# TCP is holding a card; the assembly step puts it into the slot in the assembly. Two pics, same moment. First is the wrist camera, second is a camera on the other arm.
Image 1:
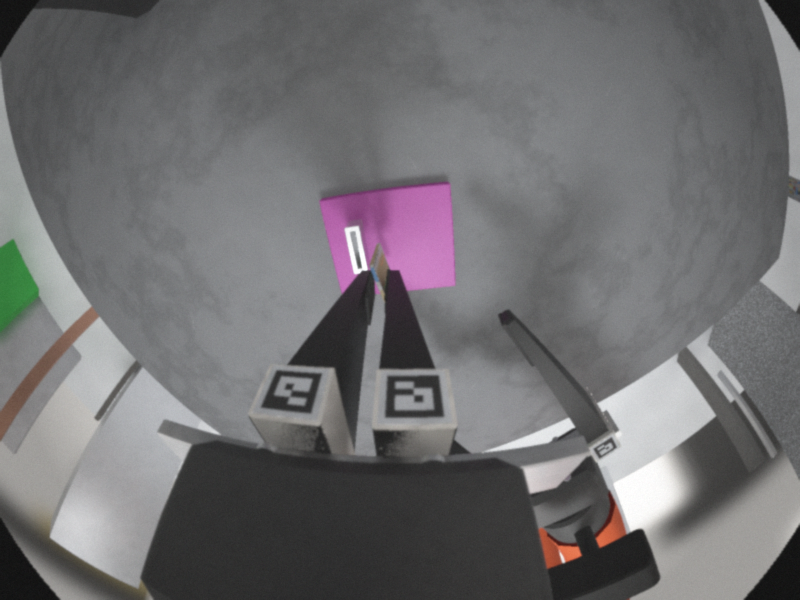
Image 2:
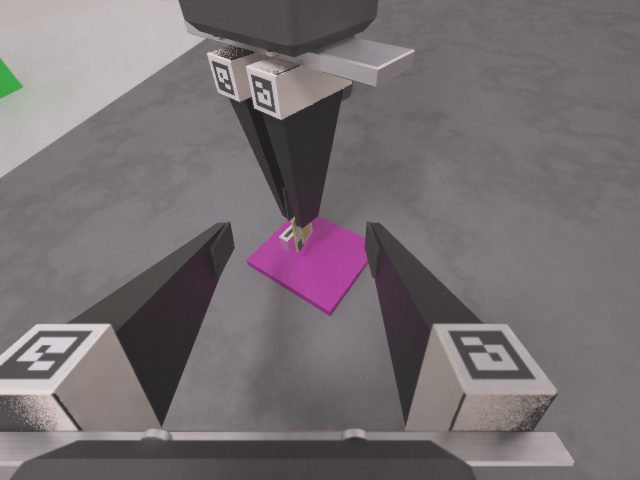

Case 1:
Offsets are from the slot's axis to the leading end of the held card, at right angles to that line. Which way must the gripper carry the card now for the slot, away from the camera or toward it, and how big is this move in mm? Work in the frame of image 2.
Away from the camera, 17.4 mm.
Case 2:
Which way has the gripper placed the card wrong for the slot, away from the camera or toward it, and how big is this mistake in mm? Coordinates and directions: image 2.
Toward the camera, 17.4 mm.
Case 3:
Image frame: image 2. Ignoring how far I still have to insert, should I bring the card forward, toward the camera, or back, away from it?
I should bring it back.
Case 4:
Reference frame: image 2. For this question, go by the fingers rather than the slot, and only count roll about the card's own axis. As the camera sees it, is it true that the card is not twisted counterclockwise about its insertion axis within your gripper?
No
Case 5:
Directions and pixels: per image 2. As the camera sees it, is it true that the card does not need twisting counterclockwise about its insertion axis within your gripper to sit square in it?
Yes
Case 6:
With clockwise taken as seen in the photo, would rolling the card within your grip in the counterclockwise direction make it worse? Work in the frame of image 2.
Yes
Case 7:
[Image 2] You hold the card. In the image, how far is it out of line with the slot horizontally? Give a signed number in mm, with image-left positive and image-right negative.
-6.0 mm
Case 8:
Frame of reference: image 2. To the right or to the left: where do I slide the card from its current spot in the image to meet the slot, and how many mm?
To the left, 6.0 mm
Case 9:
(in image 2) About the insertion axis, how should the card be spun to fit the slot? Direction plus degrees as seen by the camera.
CW 11.0°
